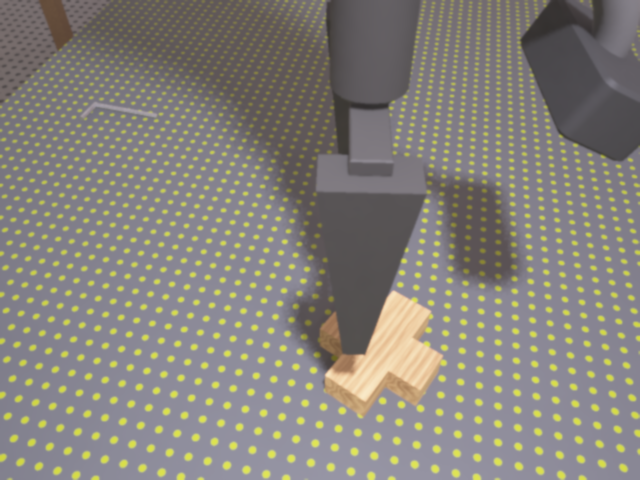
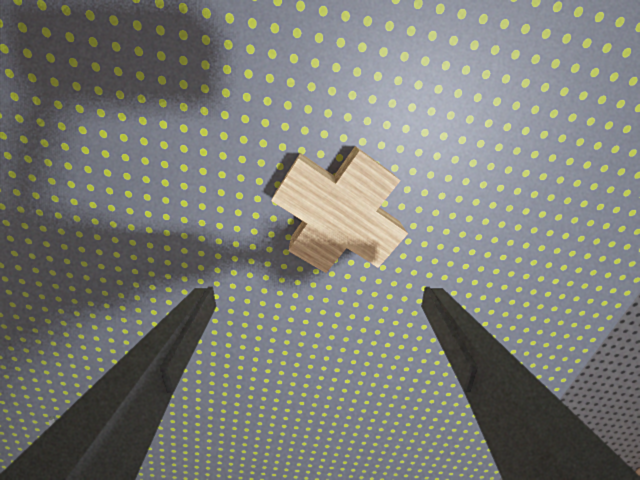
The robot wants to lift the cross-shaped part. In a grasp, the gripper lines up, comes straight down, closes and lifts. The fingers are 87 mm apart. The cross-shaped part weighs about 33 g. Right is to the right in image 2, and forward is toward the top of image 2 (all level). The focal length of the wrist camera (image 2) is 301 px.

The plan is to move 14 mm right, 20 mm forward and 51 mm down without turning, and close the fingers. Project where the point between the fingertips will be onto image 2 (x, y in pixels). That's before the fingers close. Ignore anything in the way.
[345, 210]

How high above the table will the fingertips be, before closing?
15 mm

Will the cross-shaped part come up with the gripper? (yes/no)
yes
